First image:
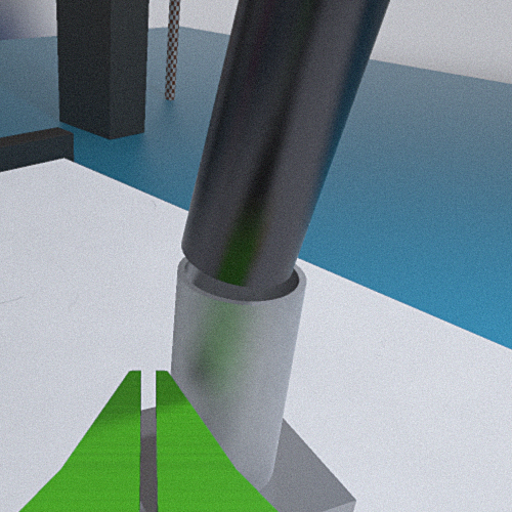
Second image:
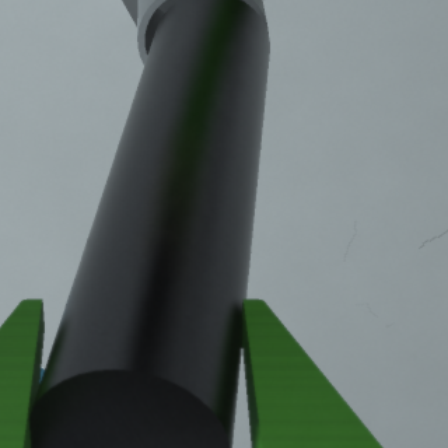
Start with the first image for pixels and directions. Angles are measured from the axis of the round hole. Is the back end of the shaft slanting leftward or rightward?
It slants rightward.

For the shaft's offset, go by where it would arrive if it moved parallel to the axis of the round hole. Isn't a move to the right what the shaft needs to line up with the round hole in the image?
Yes

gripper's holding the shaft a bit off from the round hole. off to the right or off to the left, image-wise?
to the left

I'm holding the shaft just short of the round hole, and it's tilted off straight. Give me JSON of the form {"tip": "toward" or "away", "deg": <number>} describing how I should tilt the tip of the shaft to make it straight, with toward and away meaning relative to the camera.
{"tip": "toward", "deg": 4}

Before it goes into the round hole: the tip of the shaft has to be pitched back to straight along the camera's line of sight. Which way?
Toward the lens

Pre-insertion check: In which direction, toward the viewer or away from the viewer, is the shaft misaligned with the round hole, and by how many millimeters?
Toward the viewer, 1.3 mm

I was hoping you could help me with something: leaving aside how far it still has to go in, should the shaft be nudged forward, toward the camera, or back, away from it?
back

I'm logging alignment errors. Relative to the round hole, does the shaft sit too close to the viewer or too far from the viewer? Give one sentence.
It sits too close to the viewer.
